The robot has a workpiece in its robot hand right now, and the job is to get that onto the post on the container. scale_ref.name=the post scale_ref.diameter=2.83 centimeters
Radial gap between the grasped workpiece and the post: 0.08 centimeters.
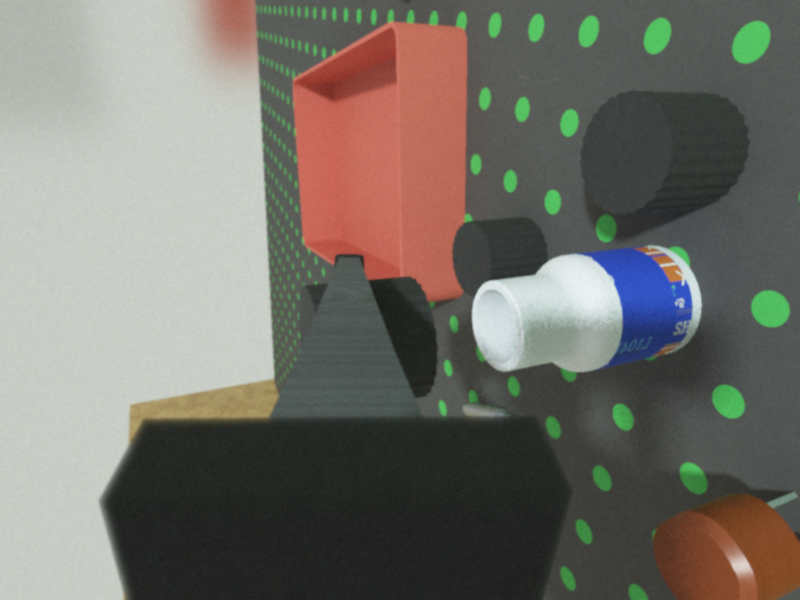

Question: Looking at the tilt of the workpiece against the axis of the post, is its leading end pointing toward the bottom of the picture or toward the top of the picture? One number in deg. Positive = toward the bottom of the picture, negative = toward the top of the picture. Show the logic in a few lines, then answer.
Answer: Leading end at (413, 336)
10 mm back along its center line: (380, 340)
If it were straight, that would be at (381, 341)
The difference has a component of 1.3 px toward the top of the picture
At about 3.56 px/mm, that's 1.3 / 3.56 = 0.4 mm
Its back end leans asin(0.4 / 10) = 2° that way, so its leading end points toward the bottom of the picture
Final answer: +2

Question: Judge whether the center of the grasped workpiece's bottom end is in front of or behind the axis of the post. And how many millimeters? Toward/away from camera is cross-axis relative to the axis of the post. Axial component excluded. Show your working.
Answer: Leading end at (413, 336), post at (495, 326)
Gap along the axis ≈ 27.7 mm
Pushed straight on, it lands at (495, 322)
Its miss has a component of 1.2 px toward the viewer
Scale that way ≈ 1.73 px/mm
Offset = 1.2 / 1.73 = 0.7 mm
Final answer: 0.7 mm in front

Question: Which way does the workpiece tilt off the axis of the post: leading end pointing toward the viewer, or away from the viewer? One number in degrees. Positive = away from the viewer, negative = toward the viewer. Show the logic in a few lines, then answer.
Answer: If it were straight, the workpiece would be seen about 67° from end-on
It's seen about 70° from end-on
Its back end leans 70 - 67 = 3° away from the viewer, so its leading end points toward the viewer
Final answer: -3
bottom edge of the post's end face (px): (502, 369)
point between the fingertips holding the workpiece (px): (348, 336)
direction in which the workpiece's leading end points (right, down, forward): [0.94, -0.10, 0.32]
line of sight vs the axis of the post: 58 degrees
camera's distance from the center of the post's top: 16.6 cm
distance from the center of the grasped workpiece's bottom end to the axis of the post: 1.3 mm
